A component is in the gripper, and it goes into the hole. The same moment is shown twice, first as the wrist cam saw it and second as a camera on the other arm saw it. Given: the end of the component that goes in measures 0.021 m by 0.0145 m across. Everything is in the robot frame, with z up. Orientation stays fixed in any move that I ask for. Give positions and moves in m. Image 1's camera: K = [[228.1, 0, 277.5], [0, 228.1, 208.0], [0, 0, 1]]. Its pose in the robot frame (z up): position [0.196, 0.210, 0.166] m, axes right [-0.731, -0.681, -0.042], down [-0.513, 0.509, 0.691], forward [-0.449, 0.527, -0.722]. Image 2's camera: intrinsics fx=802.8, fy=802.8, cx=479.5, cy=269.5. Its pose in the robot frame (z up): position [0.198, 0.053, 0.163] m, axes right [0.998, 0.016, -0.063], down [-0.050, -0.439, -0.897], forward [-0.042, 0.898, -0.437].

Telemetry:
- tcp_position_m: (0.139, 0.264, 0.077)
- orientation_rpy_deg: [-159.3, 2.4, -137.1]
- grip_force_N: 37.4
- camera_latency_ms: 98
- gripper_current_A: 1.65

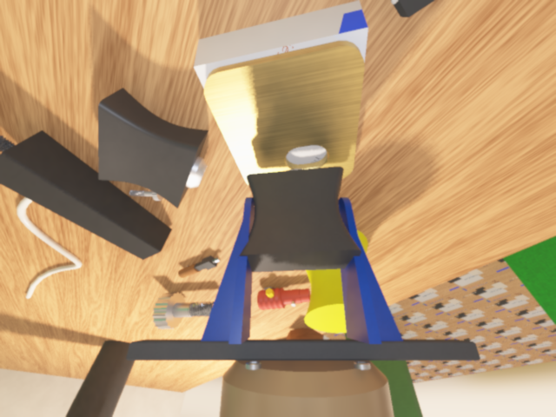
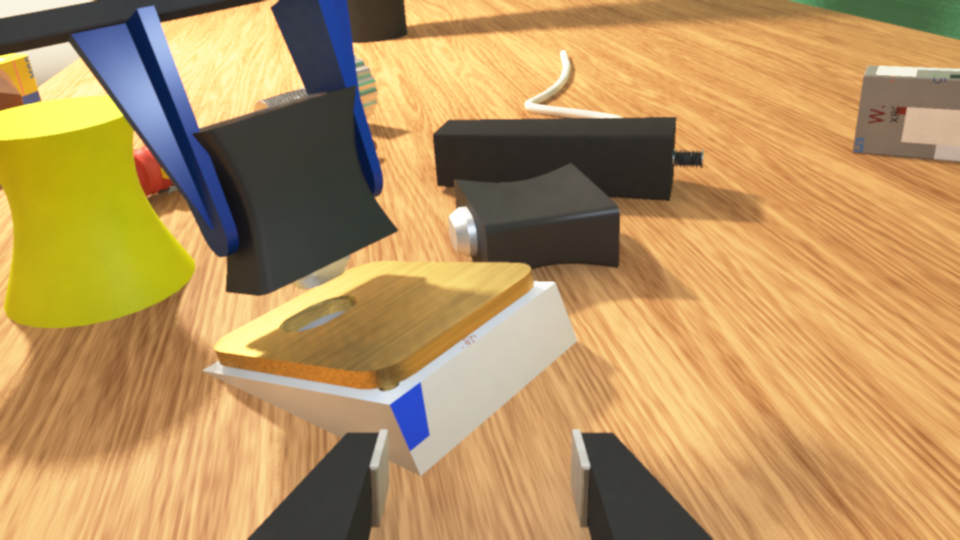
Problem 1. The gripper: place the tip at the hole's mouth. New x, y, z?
(0.139, 0.254, 0.071)
